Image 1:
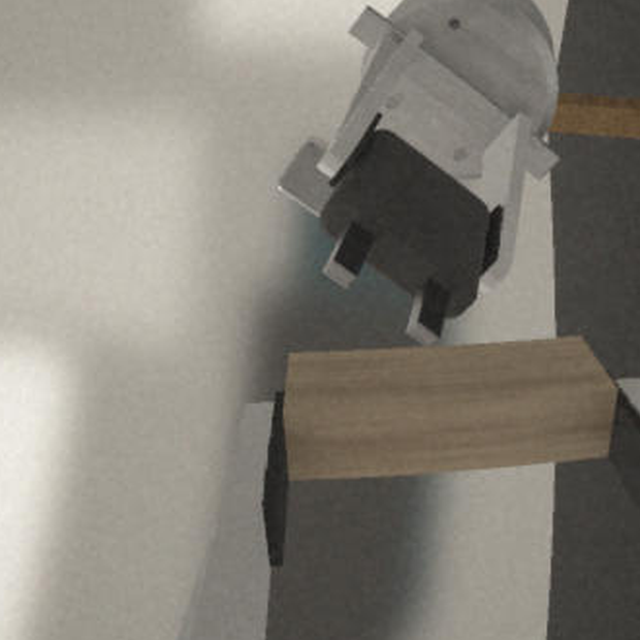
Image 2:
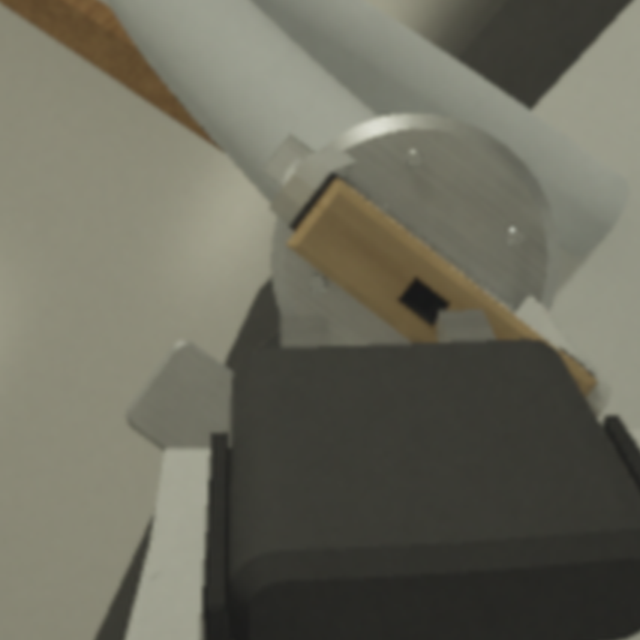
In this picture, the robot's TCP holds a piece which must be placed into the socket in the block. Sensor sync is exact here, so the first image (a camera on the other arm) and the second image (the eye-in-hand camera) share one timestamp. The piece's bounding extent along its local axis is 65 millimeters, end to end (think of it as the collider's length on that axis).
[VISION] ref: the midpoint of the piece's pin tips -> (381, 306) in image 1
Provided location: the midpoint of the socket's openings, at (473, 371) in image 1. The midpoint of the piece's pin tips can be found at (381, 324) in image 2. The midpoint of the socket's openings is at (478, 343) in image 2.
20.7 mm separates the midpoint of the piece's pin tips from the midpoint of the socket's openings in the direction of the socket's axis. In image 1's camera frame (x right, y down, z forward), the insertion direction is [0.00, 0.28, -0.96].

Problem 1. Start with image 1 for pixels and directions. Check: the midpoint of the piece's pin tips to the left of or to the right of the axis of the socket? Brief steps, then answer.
Tip at (381, 306), socket at (473, 371)
Gap along the axis ≈ 20.7 mm
Pushed straight in, it lands at (389, 351)
Its miss has a component of 75.9 px left
Scale that way ≈ 5.43 px/mm
Offset = 75.9 / 5.43 = 14.0 mm
Answer: left

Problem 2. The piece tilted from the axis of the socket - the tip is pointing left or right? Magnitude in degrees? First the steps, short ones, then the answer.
Tip at (381, 306)
50 mm back along its center line: (417, 203)
If it were straight, that would be at (368, 234)
The difference has a component of 55.9 px right
At about 3.71 px/mm, that's 55.9 / 3.71 = 15.1 mm
Its back end leans asin(15.1 / 50) = 18° that way, so its tip points left
Answer: left, 18 deg

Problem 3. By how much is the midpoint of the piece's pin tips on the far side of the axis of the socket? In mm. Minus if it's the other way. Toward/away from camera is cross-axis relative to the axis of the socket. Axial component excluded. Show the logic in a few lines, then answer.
Tip at (381, 306), socket at (473, 371)
Gap along the axis ≈ 20.7 mm
Pushed straight in, it lands at (389, 351)
Its miss has a component of 42.3 px to the near side
Scale that way ≈ 4.73 px/mm
Offset = 42.3 / 4.73 = 8.9 mm
Answer: -8.9

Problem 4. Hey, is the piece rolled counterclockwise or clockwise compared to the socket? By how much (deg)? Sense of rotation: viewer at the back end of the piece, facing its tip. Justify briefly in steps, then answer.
Across its tip, its midline runs from (326, 267) to (434, 345)
Matched to the socket, that would run from (316, 301) to (449, 312)
So it's rolled about 38° counterclockwise
Answer: counterclockwise, 38 deg

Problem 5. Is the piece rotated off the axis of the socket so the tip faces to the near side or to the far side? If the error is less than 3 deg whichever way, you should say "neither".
far side

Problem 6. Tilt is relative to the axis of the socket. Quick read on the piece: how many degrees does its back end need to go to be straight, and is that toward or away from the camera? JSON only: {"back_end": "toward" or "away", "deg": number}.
{"back_end": "away", "deg": 6}
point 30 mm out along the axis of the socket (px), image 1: (449, 307)
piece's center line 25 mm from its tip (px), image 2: (404, 409)
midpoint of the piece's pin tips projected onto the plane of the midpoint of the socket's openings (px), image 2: (380, 309)

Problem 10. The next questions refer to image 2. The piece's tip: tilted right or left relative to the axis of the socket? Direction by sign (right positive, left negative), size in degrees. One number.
-6

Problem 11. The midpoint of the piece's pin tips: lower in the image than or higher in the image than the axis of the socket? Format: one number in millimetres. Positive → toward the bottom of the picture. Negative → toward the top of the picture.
-5.6

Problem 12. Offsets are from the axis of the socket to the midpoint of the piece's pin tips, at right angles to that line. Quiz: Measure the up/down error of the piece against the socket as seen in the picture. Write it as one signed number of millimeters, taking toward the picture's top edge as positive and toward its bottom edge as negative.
+5.6 mm

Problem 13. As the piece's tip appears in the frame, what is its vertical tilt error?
Tip tilted up

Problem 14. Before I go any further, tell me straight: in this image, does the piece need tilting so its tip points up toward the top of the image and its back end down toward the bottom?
No
